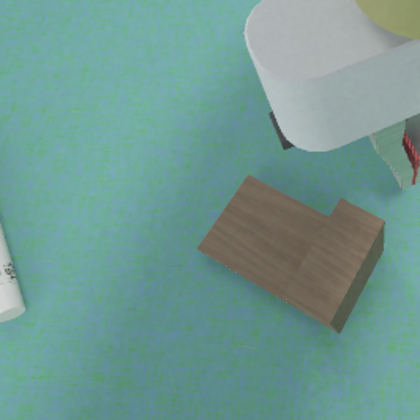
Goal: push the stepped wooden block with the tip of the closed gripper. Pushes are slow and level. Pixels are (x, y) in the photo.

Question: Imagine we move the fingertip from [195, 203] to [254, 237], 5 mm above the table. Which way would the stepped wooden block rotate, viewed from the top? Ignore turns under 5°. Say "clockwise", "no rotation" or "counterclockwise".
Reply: no rotation
